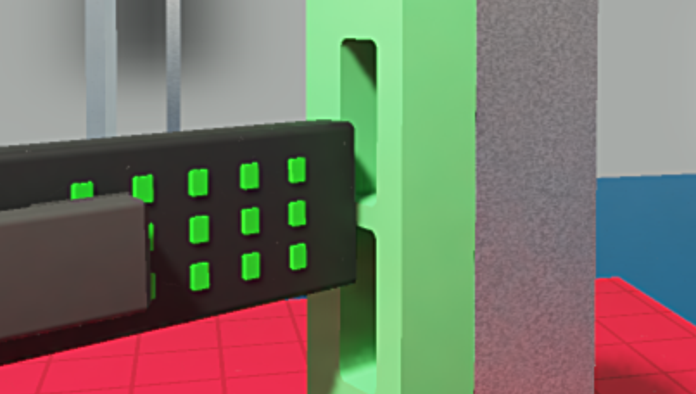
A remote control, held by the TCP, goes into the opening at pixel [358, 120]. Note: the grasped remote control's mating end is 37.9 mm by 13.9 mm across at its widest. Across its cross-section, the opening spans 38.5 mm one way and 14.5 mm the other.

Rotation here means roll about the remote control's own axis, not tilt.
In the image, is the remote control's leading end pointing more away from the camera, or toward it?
Away
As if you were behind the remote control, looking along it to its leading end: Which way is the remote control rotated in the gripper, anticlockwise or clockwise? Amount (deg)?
0°
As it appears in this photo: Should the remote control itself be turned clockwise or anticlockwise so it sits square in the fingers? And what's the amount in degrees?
0°
